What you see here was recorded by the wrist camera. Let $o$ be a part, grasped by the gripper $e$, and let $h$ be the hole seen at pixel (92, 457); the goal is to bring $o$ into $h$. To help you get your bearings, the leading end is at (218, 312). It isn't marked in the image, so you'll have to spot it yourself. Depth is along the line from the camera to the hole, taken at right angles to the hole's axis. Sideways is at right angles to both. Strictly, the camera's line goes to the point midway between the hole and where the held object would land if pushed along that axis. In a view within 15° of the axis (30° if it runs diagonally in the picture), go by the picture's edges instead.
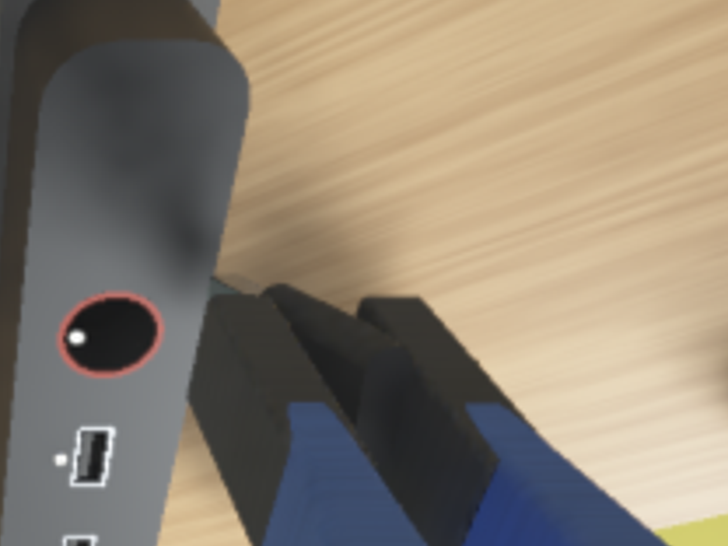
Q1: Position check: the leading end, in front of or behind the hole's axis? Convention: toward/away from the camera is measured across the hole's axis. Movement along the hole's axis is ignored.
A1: In front
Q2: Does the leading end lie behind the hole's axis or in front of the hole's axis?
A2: In front
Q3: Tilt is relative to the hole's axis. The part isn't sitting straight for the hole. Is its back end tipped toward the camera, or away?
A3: Toward
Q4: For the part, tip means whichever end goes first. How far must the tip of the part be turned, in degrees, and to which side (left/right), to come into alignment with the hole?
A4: 20 degrees, right
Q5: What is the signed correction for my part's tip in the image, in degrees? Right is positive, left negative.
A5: 20°
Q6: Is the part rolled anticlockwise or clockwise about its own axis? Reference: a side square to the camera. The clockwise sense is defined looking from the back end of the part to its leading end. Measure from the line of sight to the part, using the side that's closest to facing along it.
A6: Anticlockwise
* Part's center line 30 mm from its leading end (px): (357, 394)
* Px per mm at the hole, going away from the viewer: 4.4
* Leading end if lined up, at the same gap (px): (96, 472)
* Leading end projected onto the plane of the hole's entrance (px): (211, 298)
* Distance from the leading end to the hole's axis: 34.8 mm
